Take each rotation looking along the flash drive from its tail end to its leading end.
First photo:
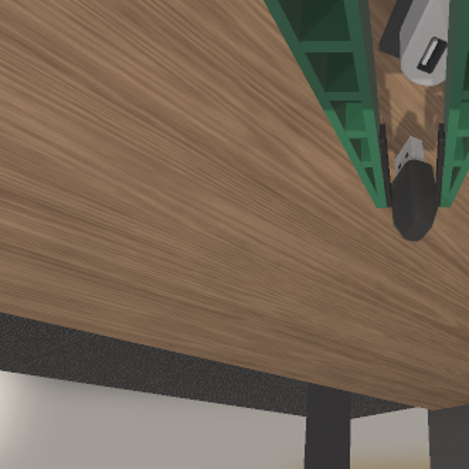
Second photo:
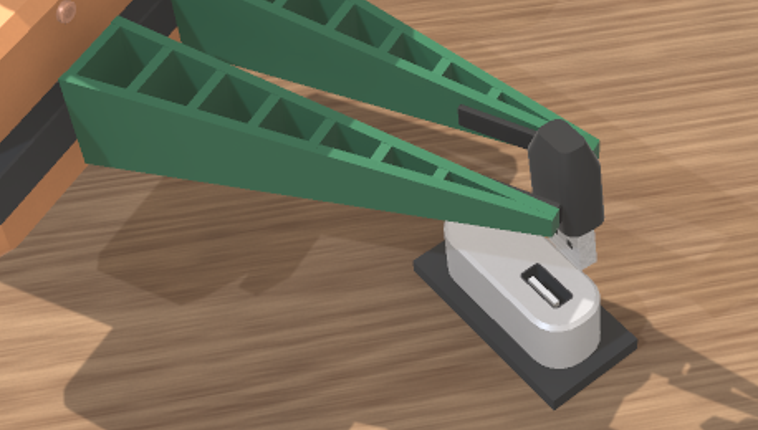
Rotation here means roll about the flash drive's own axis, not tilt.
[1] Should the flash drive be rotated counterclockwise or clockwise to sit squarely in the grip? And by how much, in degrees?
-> counterclockwise, 28.9°

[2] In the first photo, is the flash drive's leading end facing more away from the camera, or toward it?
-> away
